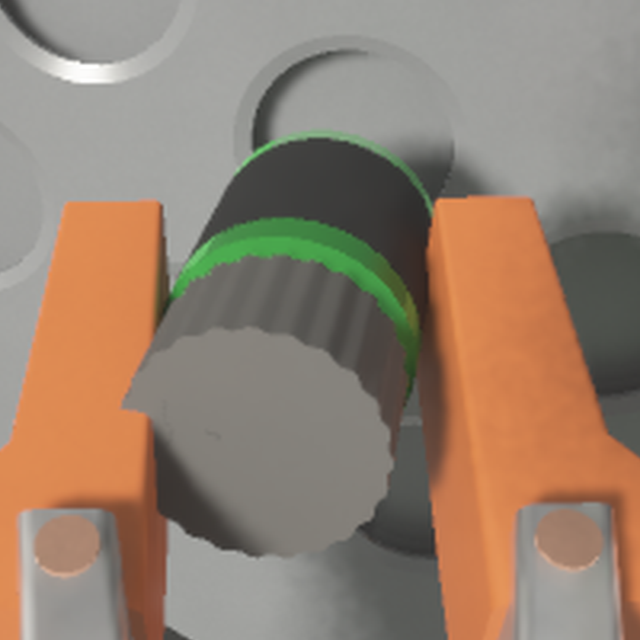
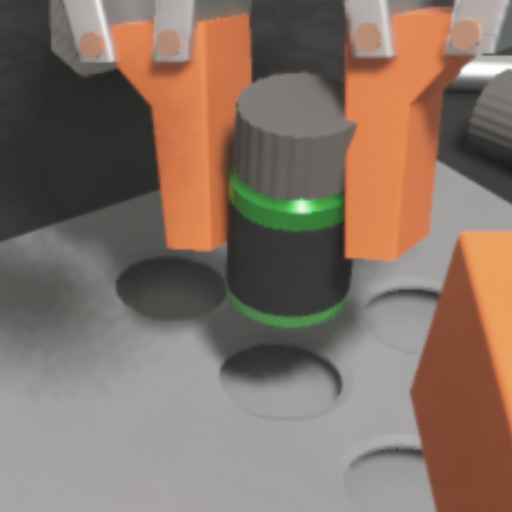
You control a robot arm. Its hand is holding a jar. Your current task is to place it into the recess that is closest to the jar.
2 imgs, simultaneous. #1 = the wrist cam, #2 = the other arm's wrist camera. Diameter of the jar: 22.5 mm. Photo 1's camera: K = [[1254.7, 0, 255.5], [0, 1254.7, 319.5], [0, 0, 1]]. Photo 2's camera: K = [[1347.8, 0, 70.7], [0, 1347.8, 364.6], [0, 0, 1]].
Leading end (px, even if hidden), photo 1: (329,225)
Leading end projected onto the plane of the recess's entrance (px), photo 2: (278,374)
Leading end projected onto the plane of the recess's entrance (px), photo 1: (354,151)
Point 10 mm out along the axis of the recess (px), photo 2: (285,333)
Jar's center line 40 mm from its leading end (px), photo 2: (300,106)
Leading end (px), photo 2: (286,297)
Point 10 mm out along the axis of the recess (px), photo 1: (336,189)
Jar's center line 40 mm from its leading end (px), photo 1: (254,445)
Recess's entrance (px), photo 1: (350,150)
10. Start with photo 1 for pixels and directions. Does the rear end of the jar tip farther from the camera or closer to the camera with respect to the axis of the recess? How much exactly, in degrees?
Closer, 4 deg
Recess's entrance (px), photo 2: (280,374)
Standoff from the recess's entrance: 18.2 mm
